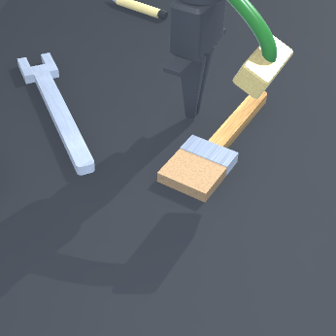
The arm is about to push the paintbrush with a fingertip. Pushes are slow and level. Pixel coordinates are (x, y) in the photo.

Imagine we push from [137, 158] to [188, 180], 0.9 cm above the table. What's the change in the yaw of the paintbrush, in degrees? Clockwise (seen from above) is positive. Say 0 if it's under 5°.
-16
